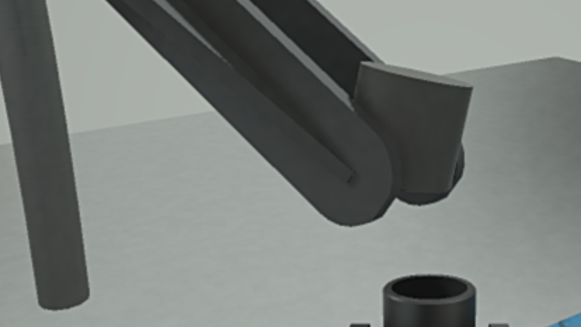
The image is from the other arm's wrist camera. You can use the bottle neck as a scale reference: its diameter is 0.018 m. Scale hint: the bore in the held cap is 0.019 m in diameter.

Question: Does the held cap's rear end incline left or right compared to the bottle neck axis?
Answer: right
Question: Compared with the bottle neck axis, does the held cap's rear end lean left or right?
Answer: right
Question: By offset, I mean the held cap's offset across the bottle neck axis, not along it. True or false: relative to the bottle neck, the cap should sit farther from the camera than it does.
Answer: False
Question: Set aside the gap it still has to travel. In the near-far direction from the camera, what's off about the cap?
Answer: It's too far from the camera.
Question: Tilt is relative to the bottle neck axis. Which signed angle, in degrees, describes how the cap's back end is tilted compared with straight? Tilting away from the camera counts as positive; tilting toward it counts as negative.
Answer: -2.5°
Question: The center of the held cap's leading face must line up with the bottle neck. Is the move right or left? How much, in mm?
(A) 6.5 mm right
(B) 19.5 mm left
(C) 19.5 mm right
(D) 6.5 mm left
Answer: A
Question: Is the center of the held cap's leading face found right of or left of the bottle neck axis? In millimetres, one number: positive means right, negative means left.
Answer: -6.5
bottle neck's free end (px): (429, 287)
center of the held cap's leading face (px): (395, 177)
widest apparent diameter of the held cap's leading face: 112 px
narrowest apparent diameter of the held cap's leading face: 23 px
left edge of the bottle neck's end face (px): (382, 287)
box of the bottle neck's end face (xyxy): [382, 273, 476, 302]
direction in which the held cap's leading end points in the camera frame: [-0.21, 0.96, 0.16]
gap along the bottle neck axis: 20.2 mm
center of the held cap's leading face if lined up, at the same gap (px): (429, 183)
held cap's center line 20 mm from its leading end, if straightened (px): (395, 75)
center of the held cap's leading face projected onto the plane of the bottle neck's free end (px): (396, 276)
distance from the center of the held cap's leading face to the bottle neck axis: 9.6 mm
